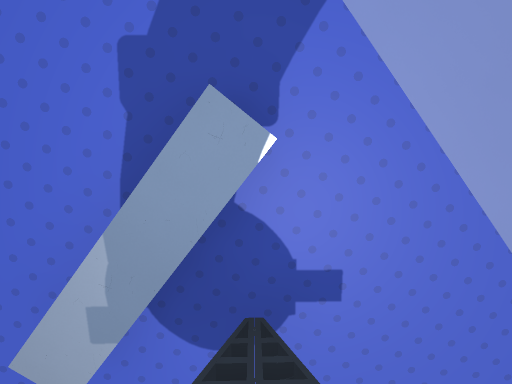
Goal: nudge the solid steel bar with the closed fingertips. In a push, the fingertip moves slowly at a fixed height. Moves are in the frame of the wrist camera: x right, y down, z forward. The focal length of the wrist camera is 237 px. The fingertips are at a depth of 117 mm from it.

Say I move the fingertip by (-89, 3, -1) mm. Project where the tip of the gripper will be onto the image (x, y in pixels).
(73, 339)

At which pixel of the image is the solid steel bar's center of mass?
(144, 250)

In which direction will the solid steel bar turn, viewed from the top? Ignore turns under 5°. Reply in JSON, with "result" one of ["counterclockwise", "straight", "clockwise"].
{"result": "clockwise"}
